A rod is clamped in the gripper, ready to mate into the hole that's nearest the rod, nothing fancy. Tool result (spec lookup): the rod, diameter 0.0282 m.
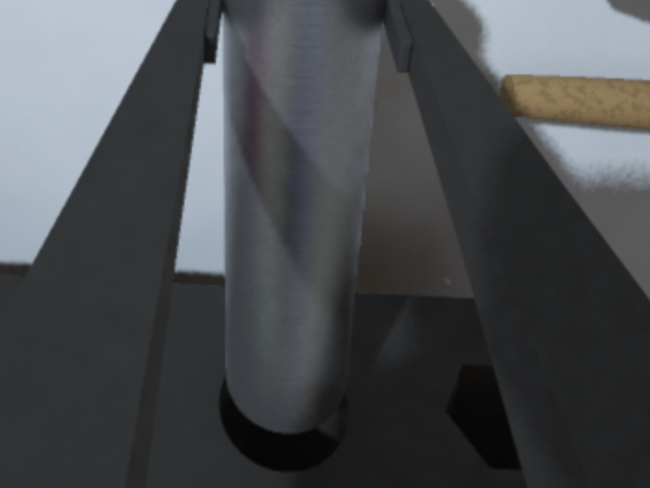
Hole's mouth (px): (283, 402)
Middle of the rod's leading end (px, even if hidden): (285, 375)
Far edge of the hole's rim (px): (287, 344)
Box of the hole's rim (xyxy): [219, 343, 348, 472]
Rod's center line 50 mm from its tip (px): (292, 218)
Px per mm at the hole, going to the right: 4.2
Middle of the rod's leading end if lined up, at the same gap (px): (285, 381)
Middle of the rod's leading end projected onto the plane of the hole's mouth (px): (283, 396)
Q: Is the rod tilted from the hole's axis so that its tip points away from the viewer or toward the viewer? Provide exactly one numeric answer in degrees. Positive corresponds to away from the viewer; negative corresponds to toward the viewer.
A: 1
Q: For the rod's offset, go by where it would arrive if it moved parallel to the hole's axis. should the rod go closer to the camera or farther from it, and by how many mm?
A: closer to the camera, 1 mm
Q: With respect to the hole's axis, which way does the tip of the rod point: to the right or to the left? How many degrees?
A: Right, 1 deg
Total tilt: 2 deg
